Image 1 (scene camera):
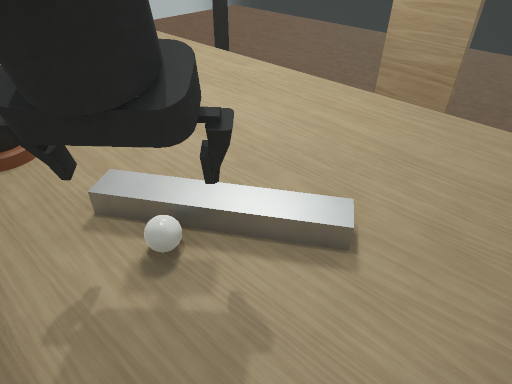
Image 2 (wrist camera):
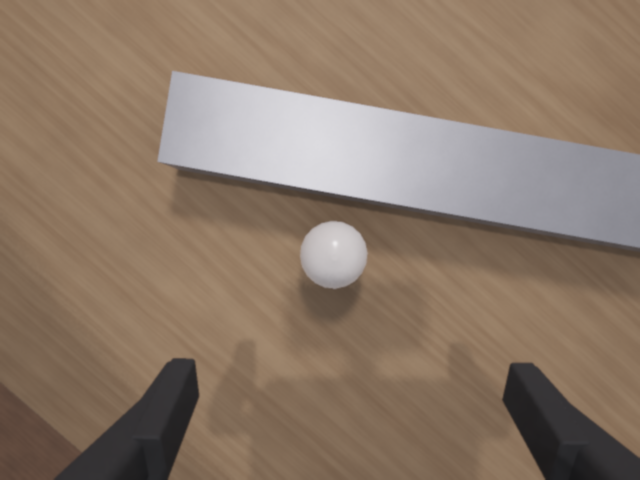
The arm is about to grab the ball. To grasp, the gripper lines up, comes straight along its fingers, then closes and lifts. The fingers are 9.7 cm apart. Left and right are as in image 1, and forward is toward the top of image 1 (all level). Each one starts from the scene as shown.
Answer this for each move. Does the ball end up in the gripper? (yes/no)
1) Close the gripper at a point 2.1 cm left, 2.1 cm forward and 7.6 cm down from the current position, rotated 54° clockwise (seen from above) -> no
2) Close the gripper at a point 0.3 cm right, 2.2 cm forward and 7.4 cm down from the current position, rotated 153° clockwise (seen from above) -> no
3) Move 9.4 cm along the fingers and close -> yes
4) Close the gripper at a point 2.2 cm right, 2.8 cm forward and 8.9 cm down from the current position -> yes
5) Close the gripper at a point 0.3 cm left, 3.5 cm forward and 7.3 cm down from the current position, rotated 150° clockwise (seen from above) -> no
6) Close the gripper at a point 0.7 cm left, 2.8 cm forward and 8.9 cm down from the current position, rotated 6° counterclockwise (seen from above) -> yes
